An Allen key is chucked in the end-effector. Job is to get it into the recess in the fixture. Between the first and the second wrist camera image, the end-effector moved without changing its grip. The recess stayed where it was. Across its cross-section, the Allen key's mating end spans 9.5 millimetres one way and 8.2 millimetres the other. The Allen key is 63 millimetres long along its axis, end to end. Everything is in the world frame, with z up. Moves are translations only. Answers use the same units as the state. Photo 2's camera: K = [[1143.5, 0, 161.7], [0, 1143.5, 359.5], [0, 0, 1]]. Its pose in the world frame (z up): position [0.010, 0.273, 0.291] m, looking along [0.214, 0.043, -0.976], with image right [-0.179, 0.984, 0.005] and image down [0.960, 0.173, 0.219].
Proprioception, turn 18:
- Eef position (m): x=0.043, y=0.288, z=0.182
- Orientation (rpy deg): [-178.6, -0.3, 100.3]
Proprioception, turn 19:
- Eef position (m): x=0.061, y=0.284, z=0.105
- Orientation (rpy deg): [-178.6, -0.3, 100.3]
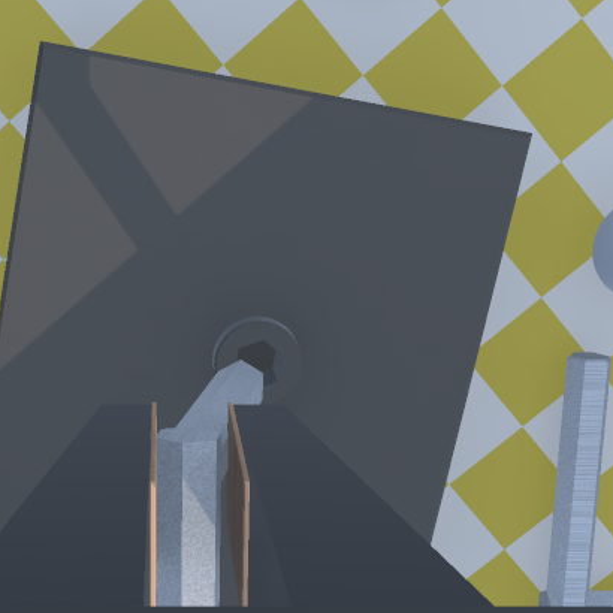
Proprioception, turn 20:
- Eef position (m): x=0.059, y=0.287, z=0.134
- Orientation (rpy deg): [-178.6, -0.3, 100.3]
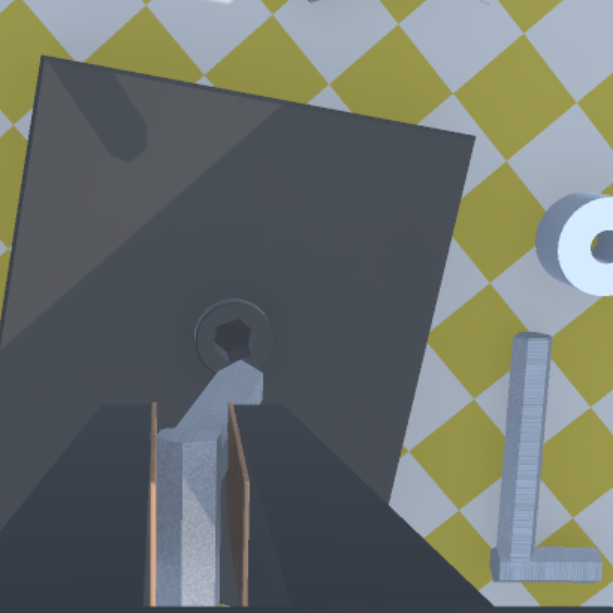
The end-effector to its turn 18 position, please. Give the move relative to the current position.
x=-0.016, y=0.001, z=0.048

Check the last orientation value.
[-178.6, -0.3, 100.3]

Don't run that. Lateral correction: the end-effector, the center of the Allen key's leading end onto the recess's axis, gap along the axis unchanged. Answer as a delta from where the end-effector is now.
x=0.000, y=0.001, z=0.000
